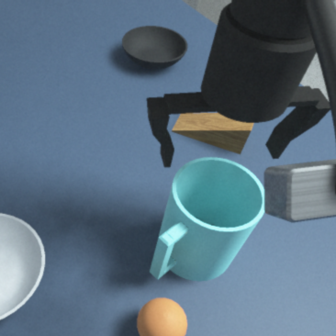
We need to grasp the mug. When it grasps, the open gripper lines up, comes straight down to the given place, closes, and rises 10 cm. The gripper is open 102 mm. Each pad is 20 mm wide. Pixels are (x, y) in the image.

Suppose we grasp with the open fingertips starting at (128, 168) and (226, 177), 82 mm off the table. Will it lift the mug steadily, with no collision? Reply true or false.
false
